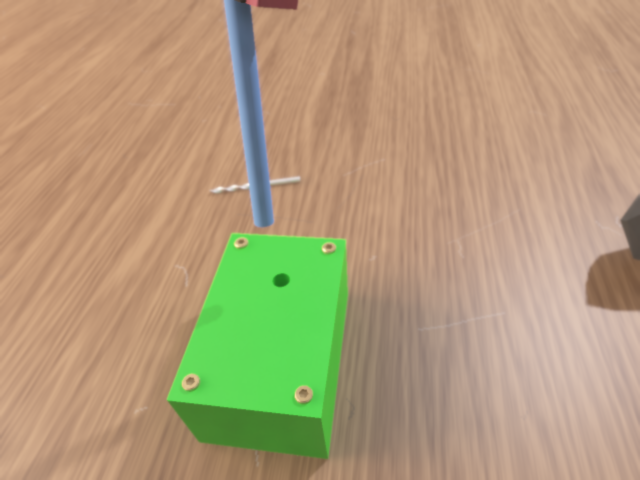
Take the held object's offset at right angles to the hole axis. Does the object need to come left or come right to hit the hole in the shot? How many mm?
Right, 1.4 mm
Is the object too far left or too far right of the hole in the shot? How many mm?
Left, 1.4 mm
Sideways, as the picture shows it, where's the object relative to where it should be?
Too far left
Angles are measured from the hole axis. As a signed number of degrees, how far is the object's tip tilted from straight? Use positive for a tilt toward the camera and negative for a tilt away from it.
+13°
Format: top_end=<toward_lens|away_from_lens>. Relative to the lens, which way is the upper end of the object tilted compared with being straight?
top_end=away_from_lens
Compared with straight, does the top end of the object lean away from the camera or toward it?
away
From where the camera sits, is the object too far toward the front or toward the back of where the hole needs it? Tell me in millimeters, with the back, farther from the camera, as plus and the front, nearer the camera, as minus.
+2.8 mm
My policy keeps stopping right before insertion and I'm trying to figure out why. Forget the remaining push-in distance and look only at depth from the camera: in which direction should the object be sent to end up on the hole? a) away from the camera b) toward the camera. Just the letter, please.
b
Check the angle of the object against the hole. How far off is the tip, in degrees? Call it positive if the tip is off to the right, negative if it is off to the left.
-5°
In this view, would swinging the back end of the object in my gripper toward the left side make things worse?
No
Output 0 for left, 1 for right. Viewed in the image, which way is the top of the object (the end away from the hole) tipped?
1
